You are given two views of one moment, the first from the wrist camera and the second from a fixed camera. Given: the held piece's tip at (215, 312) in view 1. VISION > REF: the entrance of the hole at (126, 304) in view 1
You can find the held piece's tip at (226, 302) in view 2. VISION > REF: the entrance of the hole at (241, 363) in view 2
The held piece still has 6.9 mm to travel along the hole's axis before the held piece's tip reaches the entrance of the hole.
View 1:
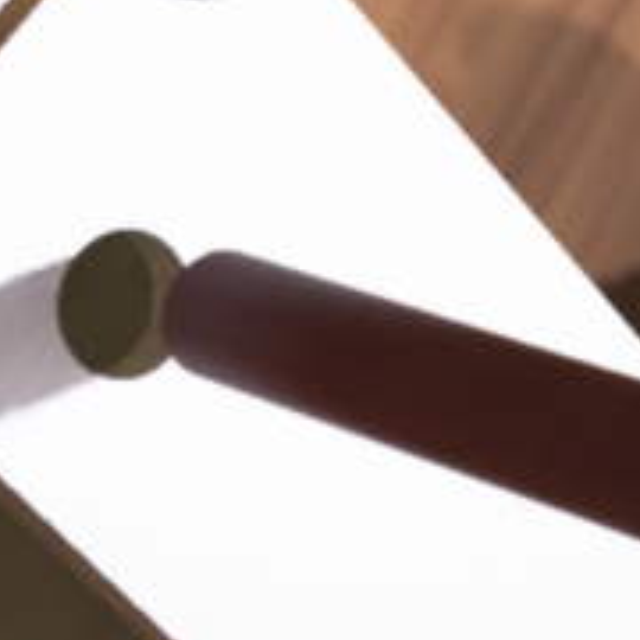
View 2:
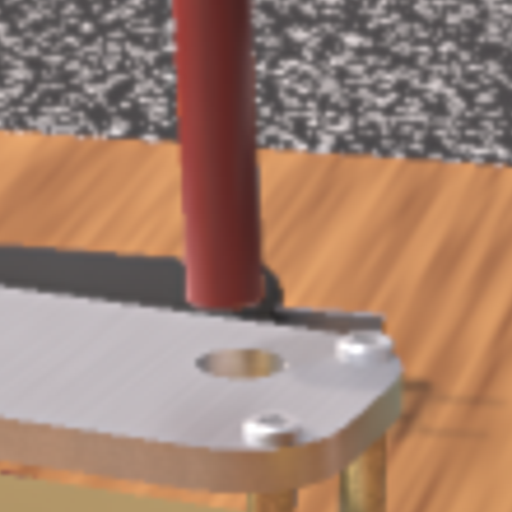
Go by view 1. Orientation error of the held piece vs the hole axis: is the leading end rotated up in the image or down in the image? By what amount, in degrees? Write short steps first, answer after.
Leading end at (215, 312)
30 mm back along its center line: (529, 421)
If it were straight, that would be at (525, 358)
The difference has a component of 61.0 px down in the image
At about 18.93 px/mm, that's 61.0 / 18.93 = 3.2 mm
Its back end leans asin(3.2 / 30) = 6° that way, so its leading end points up in the image
Answer: 6° up
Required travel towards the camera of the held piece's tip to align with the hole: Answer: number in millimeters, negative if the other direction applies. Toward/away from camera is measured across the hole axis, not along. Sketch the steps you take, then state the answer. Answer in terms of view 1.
View 1: leading end at (215, 312), hole at (126, 304)
View 2: leading end at (226, 302), hole at (241, 363)
Let g be the gap along the axis, d the offset away from view 1's camera, and s the offset downward in view 1
s ≈ -0.3 mm
In view 1 it looks 5.1 mm out along the axis: 0.52 g + 0.85 d = 5.1
In view 2 it looks 6.3 mm out along the axis: 0.94 g - 0.07 d + 0.33 s = 6.3
Solving: g = 6.9 mm, d = 1.8 mm
Answer: 1.8
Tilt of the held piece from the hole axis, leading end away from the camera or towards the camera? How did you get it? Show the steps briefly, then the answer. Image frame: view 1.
If it were straight, the held piece would be seen about 33° from end-on
It's seen about 35° from end-on
Its back end leans 35 - 33 = 2° away from the camera, so its leading end points towards the camera
Answer: towards
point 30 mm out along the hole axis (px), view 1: (420, 349)
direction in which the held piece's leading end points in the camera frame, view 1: [-0.69, -0.21, 0.69]
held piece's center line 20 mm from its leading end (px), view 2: (217, 109)
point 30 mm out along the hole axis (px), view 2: (245, 82)
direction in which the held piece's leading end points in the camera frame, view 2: [0.06, 0.96, 0.29]
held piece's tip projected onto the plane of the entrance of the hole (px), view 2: (225, 365)
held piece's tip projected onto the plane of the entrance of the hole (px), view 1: (153, 303)
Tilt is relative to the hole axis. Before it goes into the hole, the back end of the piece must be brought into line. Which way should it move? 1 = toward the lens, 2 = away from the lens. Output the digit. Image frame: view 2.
1
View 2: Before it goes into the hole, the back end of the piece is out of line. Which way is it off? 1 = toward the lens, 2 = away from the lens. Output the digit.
2
